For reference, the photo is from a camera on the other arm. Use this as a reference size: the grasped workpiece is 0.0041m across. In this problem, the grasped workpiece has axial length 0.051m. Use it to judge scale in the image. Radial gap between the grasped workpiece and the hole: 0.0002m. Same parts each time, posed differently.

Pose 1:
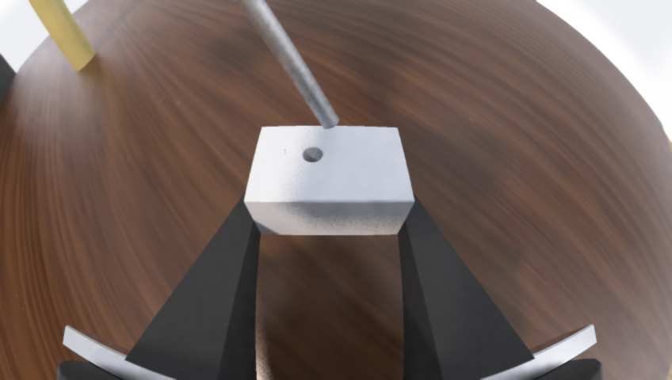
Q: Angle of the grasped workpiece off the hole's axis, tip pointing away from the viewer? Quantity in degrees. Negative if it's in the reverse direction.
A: -5
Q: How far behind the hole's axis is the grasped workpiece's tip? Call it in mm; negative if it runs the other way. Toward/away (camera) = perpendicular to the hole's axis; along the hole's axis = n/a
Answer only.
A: 5.9
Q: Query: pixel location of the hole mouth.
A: [312, 153]

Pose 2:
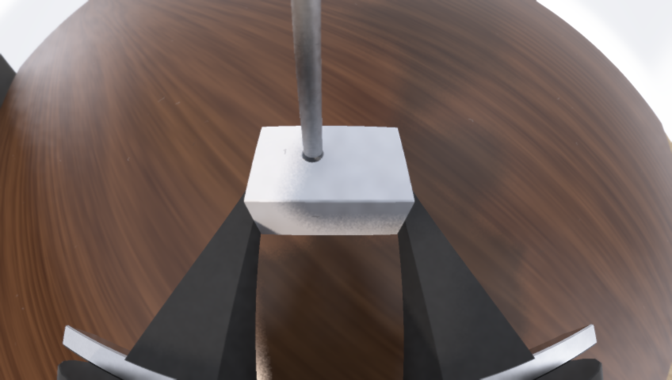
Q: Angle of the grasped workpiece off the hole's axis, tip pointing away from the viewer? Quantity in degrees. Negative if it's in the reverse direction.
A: 0
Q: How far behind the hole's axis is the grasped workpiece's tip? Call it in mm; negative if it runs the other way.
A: 0.0
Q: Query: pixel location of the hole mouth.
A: [312, 153]

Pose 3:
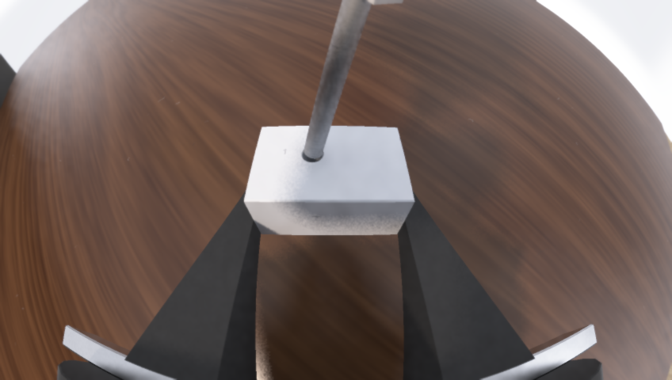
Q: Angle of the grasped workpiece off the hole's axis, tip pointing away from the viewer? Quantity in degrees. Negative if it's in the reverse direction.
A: 0
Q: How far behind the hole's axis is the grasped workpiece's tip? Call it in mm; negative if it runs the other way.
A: 0.0
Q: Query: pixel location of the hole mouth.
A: [312, 153]
